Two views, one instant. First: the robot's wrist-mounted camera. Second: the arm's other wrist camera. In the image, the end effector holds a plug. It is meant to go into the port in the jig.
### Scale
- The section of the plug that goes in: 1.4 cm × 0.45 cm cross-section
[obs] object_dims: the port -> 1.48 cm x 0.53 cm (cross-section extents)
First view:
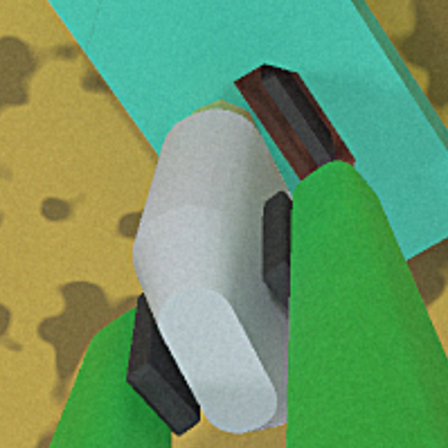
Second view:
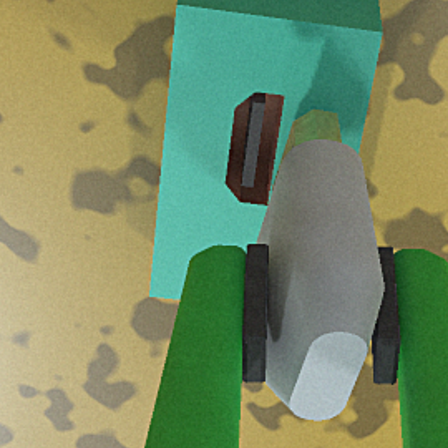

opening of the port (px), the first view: (301, 131)
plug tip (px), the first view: (250, 166)
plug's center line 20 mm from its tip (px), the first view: (233, 269)
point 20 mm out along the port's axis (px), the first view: (320, 235)
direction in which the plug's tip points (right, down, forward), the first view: [0.04, -0.32, 0.95]
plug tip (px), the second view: (301, 158)
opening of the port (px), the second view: (252, 149)
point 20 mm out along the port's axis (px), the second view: (248, 252)
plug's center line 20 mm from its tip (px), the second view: (315, 276)
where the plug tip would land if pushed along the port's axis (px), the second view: (301, 154)
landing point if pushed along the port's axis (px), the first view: (250, 162)
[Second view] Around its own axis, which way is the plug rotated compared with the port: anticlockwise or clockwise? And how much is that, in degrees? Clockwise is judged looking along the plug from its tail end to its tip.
6° clockwise
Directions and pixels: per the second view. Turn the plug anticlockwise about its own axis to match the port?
yes
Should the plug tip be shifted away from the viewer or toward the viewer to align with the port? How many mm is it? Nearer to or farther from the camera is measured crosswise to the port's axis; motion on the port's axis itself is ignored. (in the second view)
0.5 mm toward
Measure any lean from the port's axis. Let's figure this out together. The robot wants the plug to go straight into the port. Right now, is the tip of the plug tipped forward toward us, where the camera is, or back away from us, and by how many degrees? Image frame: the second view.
Forward toward us, 5 degrees.
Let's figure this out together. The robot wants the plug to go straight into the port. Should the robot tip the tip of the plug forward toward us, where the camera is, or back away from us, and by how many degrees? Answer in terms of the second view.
Back away from us, 5 degrees.
